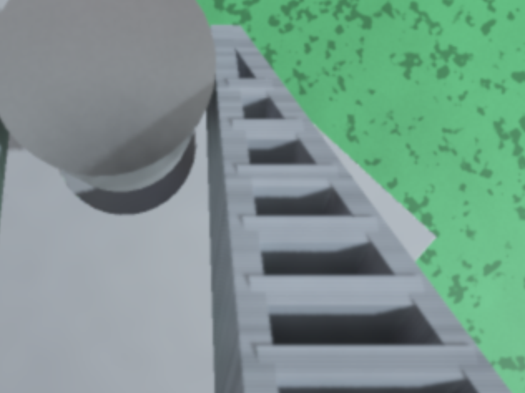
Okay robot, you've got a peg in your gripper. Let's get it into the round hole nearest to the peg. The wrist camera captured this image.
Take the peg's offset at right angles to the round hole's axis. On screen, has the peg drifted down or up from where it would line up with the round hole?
Up
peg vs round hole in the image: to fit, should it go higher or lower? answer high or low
low
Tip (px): (120, 120)
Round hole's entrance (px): (125, 142)
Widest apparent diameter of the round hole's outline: 143 px
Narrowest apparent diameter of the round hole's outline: 141 px
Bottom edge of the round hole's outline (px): (124, 215)
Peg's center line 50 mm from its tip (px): (107, 77)
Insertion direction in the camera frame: [-0.02, 0.19, 0.98]
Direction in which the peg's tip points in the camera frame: [-0.02, 0.19, 0.98]
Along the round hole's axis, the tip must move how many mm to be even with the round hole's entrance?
Hard to tell from nearly end-on: probably 20 to 39 mm. A side view would help.
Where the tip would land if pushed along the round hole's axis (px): (125, 134)
